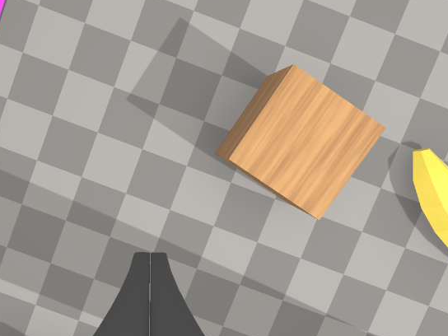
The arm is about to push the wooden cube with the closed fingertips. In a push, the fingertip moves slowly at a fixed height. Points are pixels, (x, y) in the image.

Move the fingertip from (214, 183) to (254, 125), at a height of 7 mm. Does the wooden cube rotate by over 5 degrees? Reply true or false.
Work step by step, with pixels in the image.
In the image, it goes mostly up.
The center of mass is at (291, 142). Projected to the push's height, it's at (281, 141).
The push's line passes left of the center of mass.
Pushing up, left of the center of mass, turns it clockwise.
Answer: true
